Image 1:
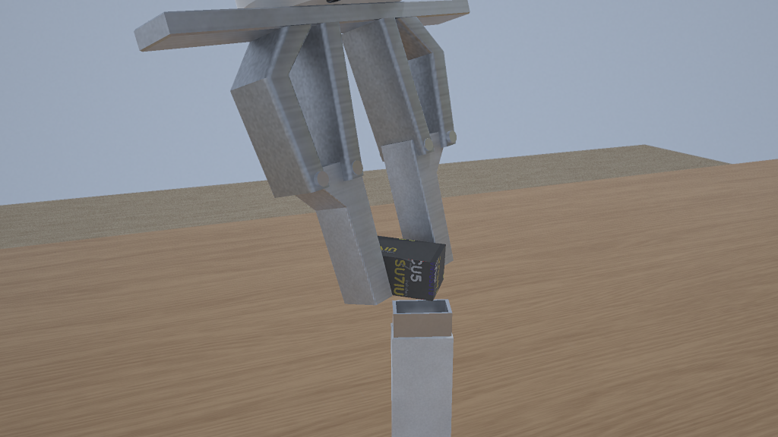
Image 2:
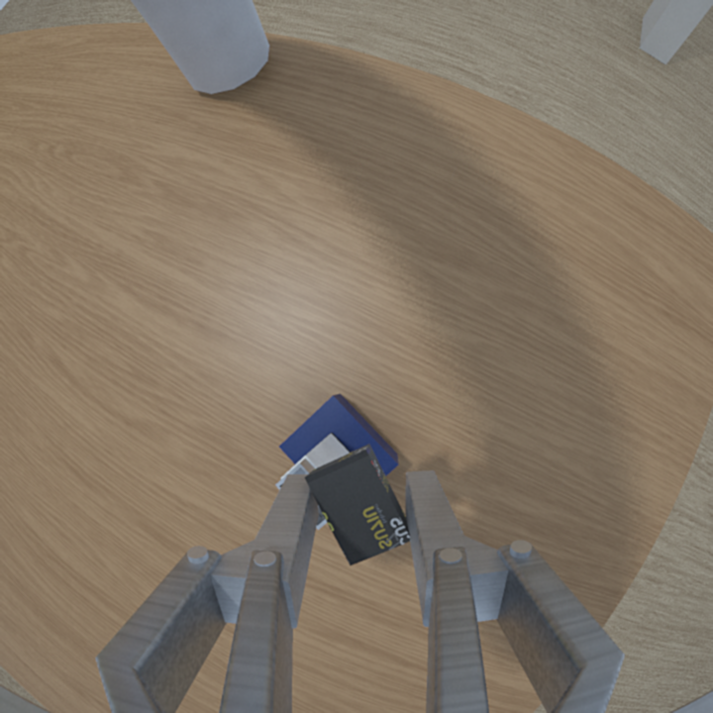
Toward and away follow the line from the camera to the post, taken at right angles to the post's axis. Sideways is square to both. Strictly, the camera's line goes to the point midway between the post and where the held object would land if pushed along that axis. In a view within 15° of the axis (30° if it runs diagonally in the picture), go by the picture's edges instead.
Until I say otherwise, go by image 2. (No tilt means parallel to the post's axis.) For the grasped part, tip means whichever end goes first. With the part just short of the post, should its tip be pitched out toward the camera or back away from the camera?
Out toward the camera
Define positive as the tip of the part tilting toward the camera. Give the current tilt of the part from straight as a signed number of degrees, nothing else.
-2
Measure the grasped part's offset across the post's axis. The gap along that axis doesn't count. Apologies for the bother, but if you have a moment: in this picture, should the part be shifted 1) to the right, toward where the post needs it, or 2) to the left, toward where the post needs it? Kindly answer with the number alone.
2
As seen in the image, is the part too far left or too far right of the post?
Too far right
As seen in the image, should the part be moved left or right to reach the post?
Left
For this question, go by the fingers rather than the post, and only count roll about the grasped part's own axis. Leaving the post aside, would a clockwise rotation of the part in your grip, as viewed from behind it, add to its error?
No
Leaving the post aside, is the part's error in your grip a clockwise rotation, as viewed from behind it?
No
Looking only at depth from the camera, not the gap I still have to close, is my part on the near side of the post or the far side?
It's on the near side.
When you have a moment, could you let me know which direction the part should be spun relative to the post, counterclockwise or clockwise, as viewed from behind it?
Counterclockwise
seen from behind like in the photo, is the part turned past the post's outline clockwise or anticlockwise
clockwise
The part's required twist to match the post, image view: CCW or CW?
CCW
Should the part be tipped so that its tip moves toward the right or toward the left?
Its tip should move toward the left.
